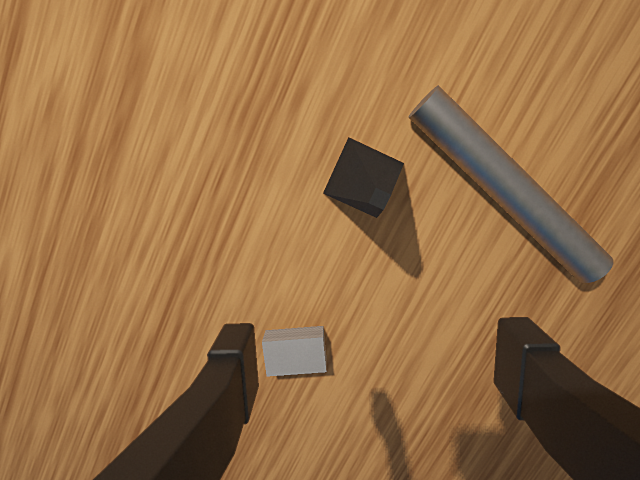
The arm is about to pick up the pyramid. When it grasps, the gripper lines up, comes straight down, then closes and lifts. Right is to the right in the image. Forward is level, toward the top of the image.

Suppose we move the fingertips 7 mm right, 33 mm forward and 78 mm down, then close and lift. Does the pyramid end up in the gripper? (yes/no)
yes

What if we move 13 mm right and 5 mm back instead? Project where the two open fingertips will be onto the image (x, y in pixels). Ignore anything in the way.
[306, 372] and [544, 367]

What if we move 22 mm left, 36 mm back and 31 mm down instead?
[215, 400] and [389, 398]

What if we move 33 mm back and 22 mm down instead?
[271, 411] and [459, 408]

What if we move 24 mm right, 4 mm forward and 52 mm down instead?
[341, 277] and [505, 273]

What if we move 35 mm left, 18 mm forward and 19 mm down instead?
[149, 269] and [355, 263]

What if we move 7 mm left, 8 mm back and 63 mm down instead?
[267, 296] and [416, 292]
